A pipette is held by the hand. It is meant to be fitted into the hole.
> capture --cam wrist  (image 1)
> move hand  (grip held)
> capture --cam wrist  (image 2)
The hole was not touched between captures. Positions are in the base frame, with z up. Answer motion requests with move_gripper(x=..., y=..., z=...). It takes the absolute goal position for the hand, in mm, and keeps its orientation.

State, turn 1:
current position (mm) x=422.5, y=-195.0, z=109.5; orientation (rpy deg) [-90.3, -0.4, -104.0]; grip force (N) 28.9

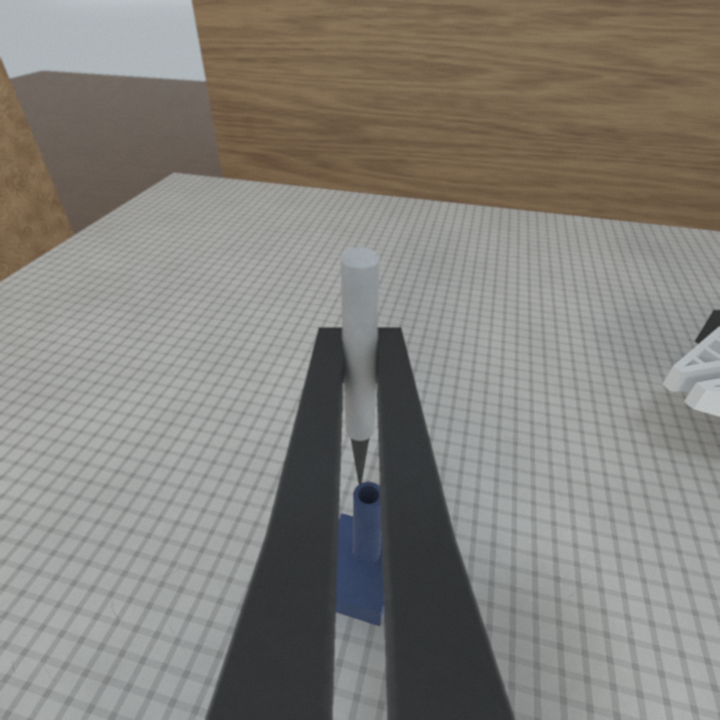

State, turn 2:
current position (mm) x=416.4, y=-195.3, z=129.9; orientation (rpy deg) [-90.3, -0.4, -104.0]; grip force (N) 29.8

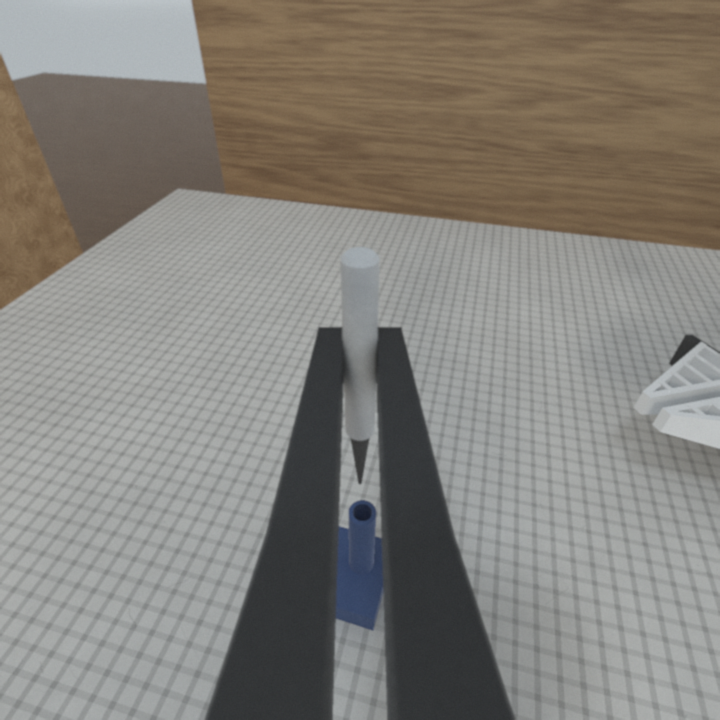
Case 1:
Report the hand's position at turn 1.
x=422.5, y=-195.0, z=109.5
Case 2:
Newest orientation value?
[-90.3, -0.4, -104.0]
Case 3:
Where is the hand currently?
x=416.4, y=-195.3, z=129.9
